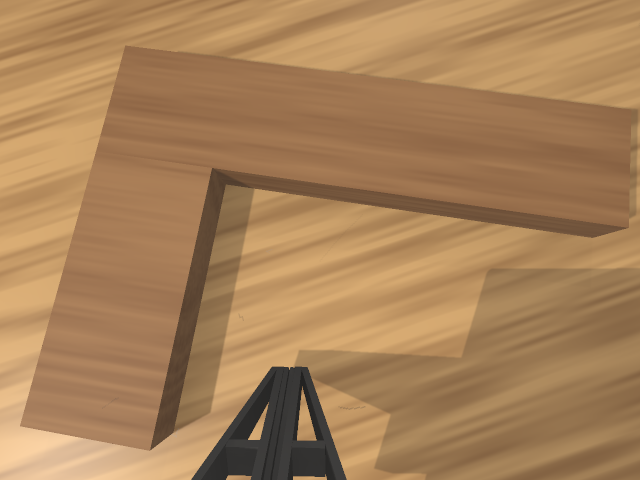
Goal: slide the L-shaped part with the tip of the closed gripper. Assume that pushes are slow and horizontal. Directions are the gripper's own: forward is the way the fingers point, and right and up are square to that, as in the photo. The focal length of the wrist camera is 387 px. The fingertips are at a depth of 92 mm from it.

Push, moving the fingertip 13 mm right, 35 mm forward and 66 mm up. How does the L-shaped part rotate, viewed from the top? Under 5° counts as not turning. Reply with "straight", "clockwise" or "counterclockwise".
counterclockwise
